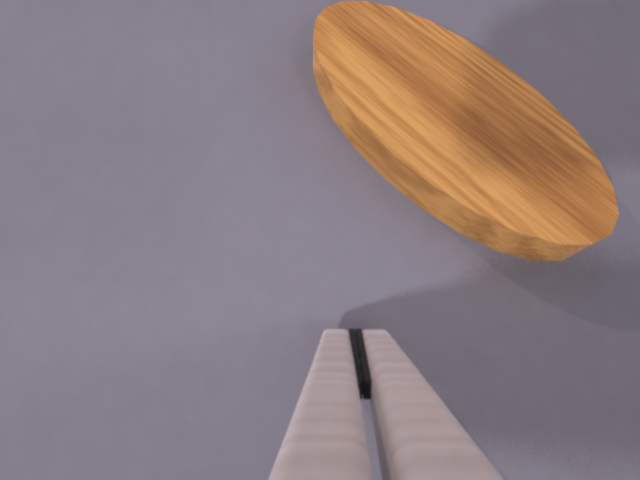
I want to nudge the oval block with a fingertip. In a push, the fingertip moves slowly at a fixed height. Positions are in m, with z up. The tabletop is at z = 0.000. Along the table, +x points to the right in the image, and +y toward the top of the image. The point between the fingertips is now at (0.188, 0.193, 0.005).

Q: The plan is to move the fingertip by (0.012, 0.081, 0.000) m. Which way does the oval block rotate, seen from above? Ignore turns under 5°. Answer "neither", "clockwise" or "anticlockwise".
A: clockwise

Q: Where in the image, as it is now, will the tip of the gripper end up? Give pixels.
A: (383, 86)

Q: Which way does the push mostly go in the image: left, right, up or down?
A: up
